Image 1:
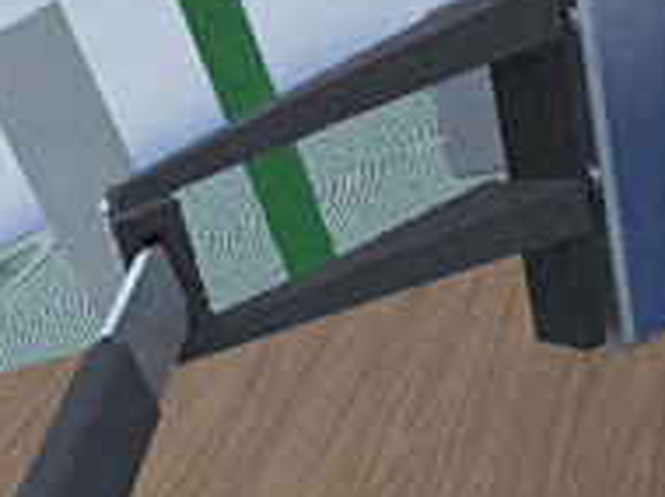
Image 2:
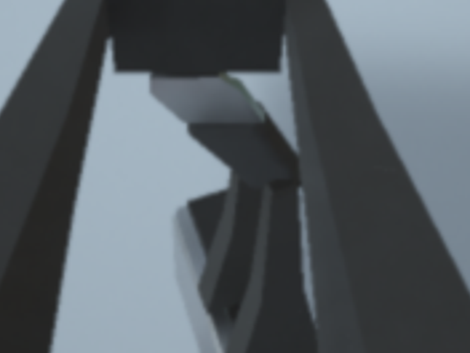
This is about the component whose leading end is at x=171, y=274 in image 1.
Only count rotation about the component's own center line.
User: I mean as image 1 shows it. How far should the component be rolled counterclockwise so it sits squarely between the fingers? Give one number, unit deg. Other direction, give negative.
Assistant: -28

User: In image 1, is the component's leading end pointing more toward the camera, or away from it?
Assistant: away
